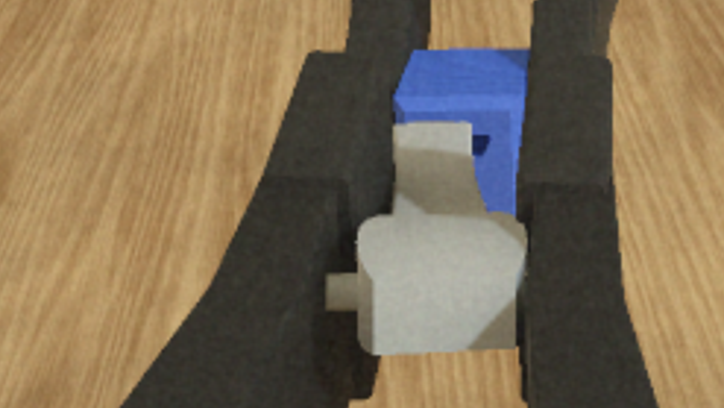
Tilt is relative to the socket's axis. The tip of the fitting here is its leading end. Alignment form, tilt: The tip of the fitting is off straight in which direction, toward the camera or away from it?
The tip is off straight by 13° away from the camera.
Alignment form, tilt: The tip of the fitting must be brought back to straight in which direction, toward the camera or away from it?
The tip must be brought back 13° toward the camera.
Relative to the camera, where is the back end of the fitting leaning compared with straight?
Toward the camera
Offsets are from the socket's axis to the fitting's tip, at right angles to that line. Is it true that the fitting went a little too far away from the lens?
No
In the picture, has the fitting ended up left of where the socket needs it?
Yes
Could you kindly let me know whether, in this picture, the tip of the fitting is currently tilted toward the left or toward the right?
The tip is tilted toward the left.
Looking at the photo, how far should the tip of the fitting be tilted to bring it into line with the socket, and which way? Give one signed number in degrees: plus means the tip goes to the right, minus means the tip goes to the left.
6°
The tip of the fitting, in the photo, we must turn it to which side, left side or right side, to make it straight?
right
